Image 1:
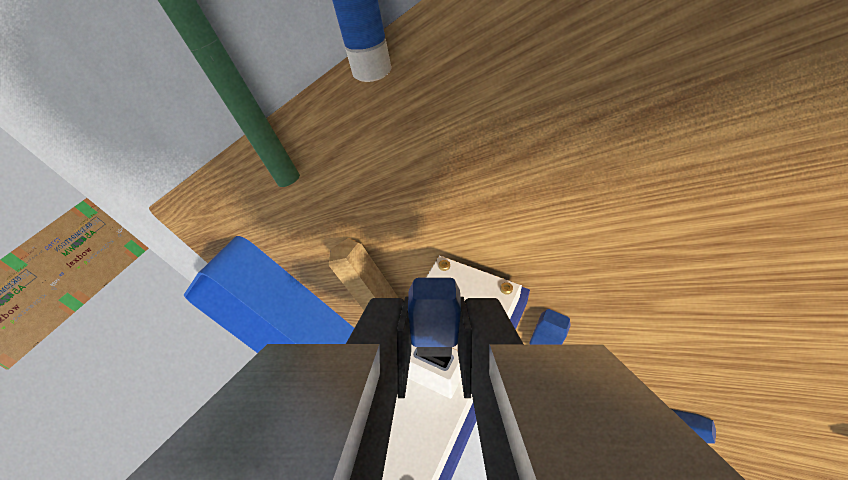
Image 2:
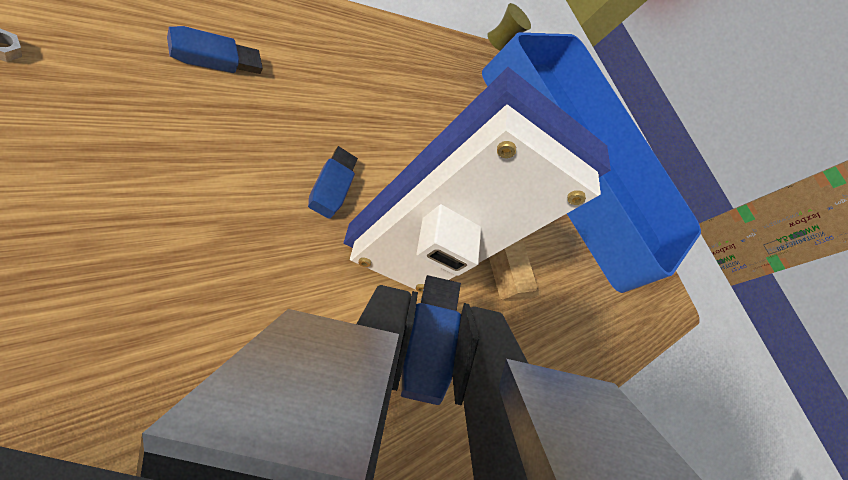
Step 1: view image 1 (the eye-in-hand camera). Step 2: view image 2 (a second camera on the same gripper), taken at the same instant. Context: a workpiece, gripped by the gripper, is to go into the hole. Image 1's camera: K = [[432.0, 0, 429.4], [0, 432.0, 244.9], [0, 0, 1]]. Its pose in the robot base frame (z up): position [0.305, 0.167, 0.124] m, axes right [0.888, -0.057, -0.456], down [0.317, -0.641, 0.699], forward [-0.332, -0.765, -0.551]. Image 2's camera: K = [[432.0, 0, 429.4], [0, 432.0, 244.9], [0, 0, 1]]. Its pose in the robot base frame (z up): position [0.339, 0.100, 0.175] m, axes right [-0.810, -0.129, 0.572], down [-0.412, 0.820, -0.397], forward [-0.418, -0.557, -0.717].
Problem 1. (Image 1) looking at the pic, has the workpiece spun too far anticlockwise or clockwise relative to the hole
anticlockwise
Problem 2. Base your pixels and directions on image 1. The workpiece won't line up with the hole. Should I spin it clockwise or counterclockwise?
Spin it 26.8° clockwise.
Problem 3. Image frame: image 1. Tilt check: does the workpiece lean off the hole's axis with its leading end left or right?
left
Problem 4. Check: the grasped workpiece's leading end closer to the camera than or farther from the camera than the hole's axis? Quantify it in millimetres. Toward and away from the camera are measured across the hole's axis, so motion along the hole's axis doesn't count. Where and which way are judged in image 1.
3.3 mm closer
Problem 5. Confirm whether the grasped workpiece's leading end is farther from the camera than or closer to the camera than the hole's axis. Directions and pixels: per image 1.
closer
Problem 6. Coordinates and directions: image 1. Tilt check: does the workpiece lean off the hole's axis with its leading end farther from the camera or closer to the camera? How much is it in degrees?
1.4° farther
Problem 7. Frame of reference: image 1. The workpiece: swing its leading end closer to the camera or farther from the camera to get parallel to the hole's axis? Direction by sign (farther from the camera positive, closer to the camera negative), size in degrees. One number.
-1.4
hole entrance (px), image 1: (433, 355)
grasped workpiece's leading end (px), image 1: (434, 350)
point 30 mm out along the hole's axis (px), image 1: (428, 314)
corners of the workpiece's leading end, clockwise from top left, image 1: (417, 344), (451, 344), (451, 356), (417, 356)
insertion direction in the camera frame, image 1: [0.06, 0.64, 0.77]
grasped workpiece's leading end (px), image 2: (442, 281)
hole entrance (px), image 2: (447, 260)
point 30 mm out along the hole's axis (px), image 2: (437, 337)
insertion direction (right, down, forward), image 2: [0.13, -0.82, 0.56]
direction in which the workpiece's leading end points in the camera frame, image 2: [0.17, -0.80, 0.58]
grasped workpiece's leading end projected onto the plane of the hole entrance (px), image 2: (446, 255)
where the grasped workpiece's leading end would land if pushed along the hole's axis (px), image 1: (435, 363)
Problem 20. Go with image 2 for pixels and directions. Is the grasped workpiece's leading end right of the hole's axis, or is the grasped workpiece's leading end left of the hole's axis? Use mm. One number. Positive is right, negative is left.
-0.5
